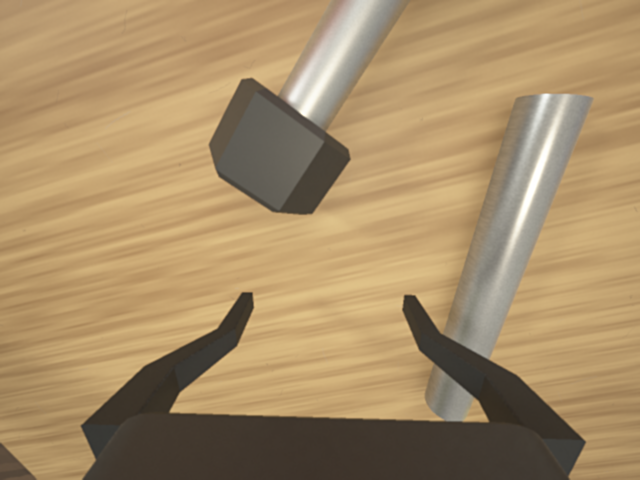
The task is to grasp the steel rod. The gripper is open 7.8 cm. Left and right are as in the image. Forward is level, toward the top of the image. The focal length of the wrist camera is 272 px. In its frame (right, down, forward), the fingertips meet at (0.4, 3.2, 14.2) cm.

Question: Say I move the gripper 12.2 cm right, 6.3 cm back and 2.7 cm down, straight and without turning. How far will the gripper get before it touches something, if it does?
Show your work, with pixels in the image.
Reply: Path of the gripper's tip: (327, 301) to (505, 361)
Height above the table: 2.8 cm to 0.1 cm
After 3.6 cm, a finger hits the steel rod at (461, 328).
Answer: About 3.6 cm
